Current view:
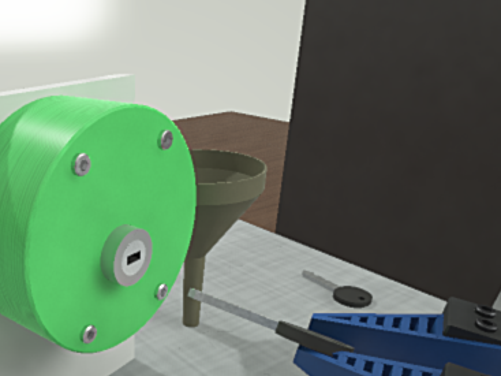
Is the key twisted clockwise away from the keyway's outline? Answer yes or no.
Yes
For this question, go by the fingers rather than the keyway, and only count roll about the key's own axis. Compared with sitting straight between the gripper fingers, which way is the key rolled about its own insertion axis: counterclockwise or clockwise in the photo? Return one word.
clockwise
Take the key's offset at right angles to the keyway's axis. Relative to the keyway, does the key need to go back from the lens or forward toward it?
Forward toward the lens, 3.1 mm.
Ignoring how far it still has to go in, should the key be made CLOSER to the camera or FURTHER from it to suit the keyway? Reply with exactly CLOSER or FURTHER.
CLOSER
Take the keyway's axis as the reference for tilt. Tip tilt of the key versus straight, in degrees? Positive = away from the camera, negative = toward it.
-9°
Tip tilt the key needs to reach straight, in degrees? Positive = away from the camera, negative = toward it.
+9°
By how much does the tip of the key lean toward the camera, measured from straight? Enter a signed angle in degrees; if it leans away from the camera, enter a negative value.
9°
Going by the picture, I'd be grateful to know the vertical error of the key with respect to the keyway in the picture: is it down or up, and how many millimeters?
Down, 4.3 mm
